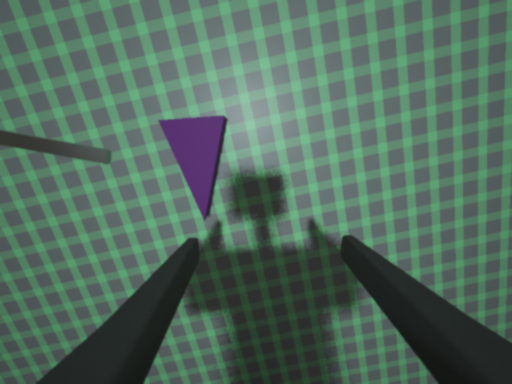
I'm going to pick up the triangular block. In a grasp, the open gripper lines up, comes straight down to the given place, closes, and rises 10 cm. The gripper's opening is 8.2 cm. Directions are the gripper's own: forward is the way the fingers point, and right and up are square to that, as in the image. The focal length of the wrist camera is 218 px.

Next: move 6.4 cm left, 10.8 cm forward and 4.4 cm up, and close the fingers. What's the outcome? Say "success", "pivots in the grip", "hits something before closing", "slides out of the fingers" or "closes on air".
success
